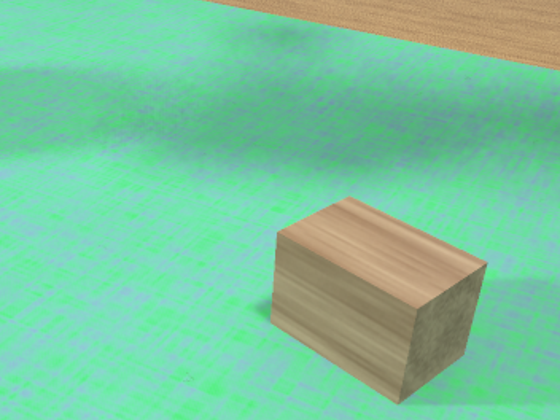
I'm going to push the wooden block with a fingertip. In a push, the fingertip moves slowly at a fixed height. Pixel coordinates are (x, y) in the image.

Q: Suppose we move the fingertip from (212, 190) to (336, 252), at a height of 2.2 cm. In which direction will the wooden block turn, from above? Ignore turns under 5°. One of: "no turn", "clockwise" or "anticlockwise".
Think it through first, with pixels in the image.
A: In the image, it goes mostly right.
The center of mass is at (372, 294). Projected to the push's height, it's at (375, 272).
The push's line passes through the center of mass.
Pushing right, through the center of mass, slides it with almost no turn.
Answer: no turn
